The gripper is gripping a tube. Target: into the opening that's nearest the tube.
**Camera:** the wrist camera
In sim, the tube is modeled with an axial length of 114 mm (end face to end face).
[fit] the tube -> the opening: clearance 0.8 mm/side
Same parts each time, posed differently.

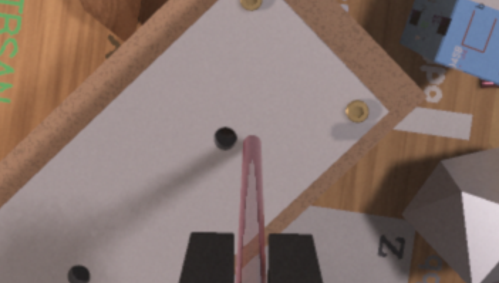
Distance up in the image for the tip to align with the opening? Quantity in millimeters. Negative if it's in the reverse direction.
-0.7
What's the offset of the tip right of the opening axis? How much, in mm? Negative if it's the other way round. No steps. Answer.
+6.9
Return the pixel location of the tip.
(252, 144)

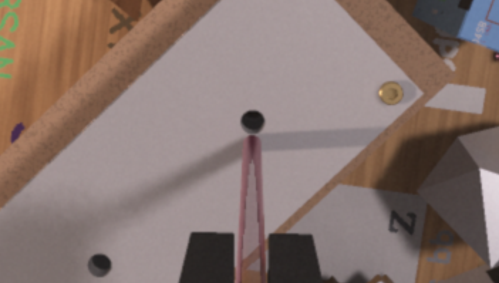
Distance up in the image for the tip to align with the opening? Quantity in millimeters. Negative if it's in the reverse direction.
+5.0
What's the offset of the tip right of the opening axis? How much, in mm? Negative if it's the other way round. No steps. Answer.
-0.1
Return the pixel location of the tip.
(252, 144)

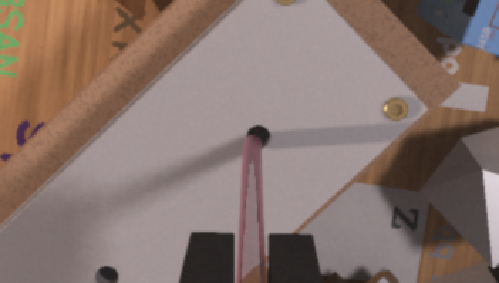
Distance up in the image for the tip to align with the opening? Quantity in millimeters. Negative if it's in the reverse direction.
+1.0
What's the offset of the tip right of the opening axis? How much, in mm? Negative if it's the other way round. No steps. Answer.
-1.5
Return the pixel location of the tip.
(252, 144)

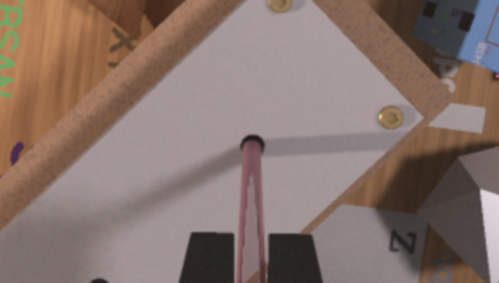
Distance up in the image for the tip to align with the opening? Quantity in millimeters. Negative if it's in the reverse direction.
+0.5
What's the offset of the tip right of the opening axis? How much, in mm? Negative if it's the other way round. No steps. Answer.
-0.2
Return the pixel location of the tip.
(251, 149)

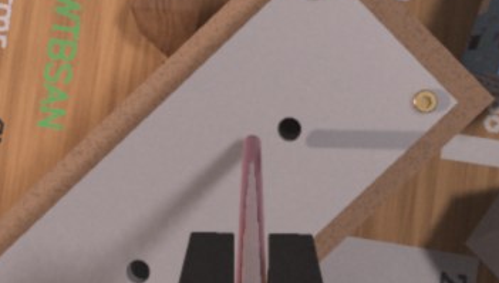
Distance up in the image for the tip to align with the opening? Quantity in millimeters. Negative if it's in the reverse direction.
+3.0
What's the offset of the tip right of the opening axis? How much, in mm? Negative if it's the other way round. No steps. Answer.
-8.6
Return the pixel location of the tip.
(252, 144)

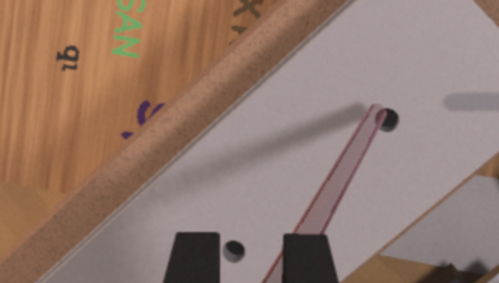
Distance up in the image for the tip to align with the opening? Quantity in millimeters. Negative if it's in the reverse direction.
-3.8
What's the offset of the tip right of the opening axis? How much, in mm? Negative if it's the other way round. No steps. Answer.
-2.6
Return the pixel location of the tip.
(376, 112)

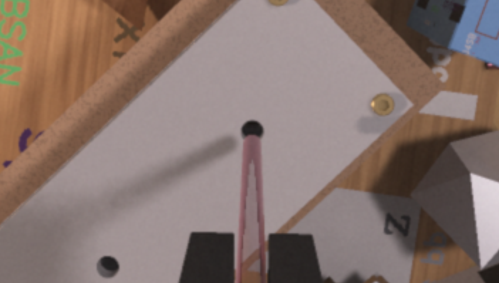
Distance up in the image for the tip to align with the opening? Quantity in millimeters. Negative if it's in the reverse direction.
0.0
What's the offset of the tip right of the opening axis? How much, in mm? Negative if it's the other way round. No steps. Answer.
0.0
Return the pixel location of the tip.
(252, 144)
